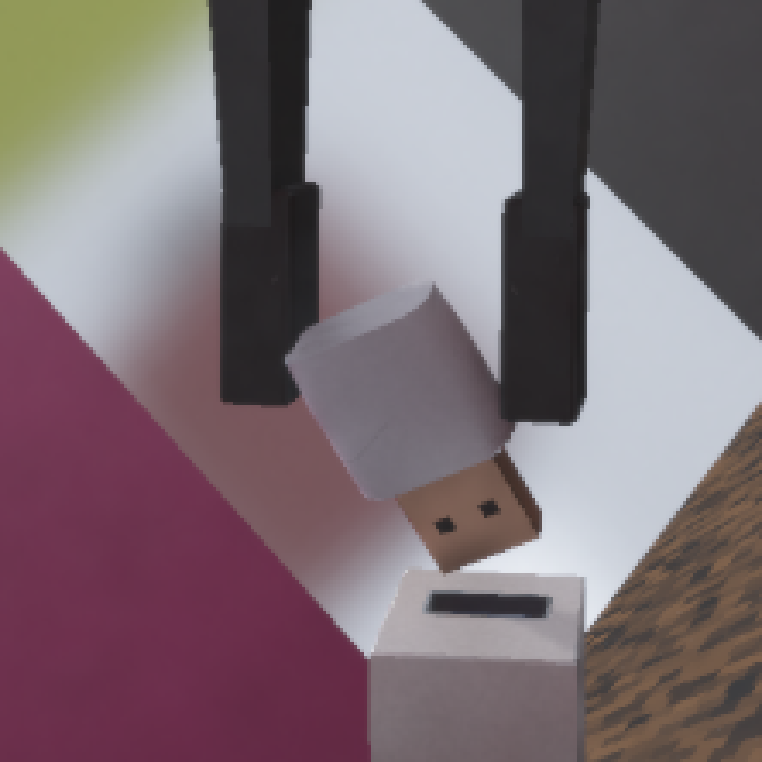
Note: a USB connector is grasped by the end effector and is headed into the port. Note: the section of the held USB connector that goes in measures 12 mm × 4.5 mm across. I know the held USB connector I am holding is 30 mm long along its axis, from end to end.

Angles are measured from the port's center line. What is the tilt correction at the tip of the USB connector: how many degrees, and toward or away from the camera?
14° toward the camera
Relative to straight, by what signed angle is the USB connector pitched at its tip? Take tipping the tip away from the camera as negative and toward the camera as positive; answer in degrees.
-14°
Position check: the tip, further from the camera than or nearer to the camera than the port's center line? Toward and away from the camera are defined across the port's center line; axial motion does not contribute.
further
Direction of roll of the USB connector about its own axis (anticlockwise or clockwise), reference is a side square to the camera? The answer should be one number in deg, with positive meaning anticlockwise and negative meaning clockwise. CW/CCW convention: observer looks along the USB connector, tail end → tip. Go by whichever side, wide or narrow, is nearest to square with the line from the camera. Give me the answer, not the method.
-23
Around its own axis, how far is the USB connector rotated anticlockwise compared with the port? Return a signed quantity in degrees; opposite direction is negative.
-2
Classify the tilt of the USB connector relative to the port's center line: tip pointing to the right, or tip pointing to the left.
right
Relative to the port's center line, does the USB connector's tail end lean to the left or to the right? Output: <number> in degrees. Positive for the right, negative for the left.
-27
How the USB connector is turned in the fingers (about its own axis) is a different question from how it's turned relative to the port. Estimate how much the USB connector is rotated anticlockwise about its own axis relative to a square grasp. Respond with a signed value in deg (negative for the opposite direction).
6
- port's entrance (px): (487, 604)
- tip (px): (493, 544)
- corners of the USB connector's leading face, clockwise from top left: (447, 549), (543, 512), (542, 539), (442, 576)
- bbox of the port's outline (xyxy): [425, 592, 548, 618]
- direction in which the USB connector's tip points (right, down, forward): [0.46, 0.85, 0.25]
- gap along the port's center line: 5 mm
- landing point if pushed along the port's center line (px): (493, 585)
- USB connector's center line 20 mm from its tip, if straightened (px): (492, 361)
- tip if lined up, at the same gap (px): (487, 562)
